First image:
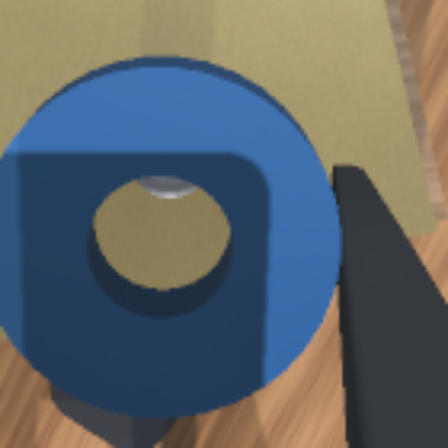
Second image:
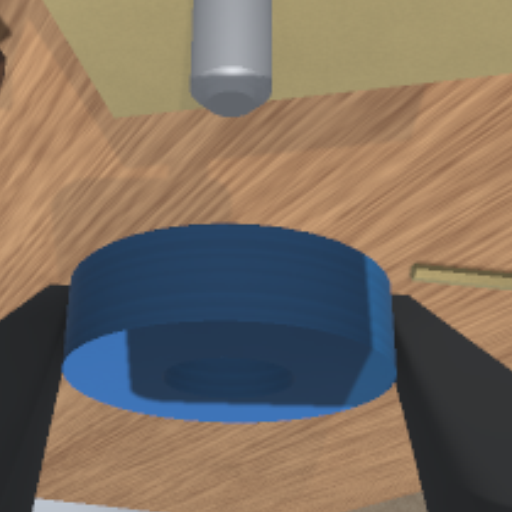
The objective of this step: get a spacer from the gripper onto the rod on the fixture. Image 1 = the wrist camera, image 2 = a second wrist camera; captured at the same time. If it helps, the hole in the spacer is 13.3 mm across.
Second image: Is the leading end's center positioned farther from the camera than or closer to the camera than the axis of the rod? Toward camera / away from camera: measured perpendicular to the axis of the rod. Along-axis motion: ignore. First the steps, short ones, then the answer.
Leading end at x=229, y=291, rod at x=230, y=104
Gap along the axis ≈ 24.1 mm
Pushed straight on, it lands at x=232, y=96
Its miss has a component of 7.8 px closer to the camera
Scale that way ≈ 4.71 px/mm
Offset = 7.8 / 4.71 = 1.7 mm
=> Closer
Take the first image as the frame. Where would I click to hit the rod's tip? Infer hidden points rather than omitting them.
x=169, y=160
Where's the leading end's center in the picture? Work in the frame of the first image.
x=162, y=223
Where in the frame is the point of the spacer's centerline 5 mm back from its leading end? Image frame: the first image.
x=161, y=236
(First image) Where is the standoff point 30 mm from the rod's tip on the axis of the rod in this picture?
x=161, y=221
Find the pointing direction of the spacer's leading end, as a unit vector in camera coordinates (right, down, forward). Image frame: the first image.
[0.00, -0.21, 0.98]
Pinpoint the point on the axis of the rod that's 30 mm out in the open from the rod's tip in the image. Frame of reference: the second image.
x=227, y=350
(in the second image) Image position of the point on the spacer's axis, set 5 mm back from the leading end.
x=229, y=337
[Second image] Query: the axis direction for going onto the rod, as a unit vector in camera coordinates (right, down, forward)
[0.02, -0.88, 0.47]
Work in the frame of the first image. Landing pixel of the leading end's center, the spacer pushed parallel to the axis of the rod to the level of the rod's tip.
x=168, y=175
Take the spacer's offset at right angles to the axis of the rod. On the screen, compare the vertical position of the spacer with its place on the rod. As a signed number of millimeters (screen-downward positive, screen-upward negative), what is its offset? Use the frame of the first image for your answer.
+1.7 mm
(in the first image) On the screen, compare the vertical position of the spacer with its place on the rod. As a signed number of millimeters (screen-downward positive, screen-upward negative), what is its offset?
+1.7 mm
